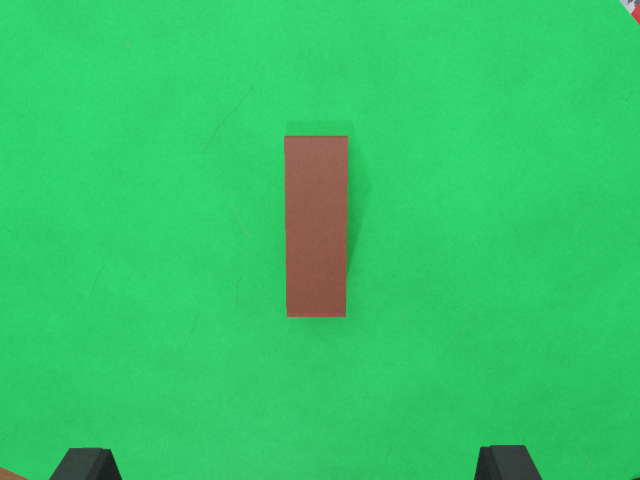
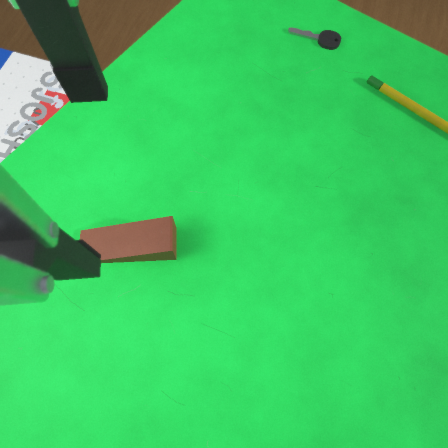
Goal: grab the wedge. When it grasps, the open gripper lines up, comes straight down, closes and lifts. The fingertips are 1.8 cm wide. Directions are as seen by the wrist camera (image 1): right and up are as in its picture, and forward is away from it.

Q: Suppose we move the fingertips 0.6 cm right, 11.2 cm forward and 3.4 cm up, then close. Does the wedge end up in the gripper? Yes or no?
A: Yes

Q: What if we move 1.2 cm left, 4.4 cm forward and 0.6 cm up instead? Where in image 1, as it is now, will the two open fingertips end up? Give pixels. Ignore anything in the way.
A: (146, 383) and (388, 380)

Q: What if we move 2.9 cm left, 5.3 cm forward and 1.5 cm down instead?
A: (107, 436) and (335, 434)

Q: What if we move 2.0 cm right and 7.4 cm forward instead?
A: (258, 372) and (459, 370)

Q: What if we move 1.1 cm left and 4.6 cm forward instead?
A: (151, 399) and (390, 397)

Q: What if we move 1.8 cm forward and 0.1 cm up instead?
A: (152, 432) and (450, 430)

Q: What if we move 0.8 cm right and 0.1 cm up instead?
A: (155, 468) and (508, 466)
